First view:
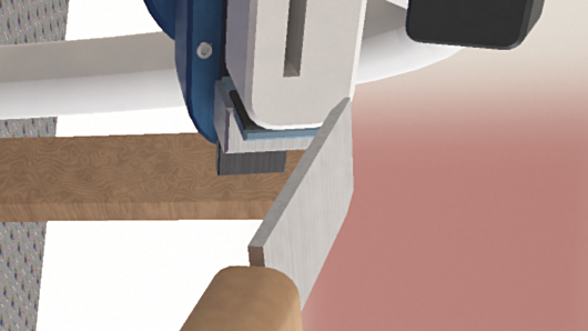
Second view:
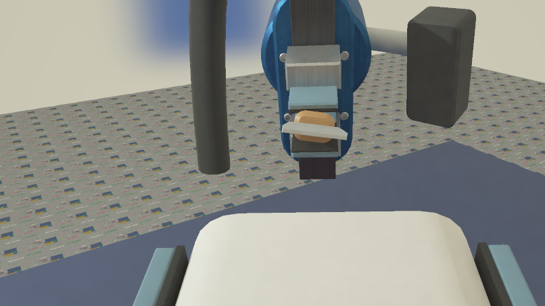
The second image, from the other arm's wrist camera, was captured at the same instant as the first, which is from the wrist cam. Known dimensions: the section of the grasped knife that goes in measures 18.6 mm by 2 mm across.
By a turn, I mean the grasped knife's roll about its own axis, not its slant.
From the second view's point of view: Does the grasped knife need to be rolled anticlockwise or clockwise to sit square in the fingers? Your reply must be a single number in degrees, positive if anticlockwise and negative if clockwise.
9
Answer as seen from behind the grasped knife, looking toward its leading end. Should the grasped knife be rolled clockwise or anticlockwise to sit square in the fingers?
Clockwise
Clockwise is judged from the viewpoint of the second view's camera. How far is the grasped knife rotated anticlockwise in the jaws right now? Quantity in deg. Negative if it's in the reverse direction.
-9
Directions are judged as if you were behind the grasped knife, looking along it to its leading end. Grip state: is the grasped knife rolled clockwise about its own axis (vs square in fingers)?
No
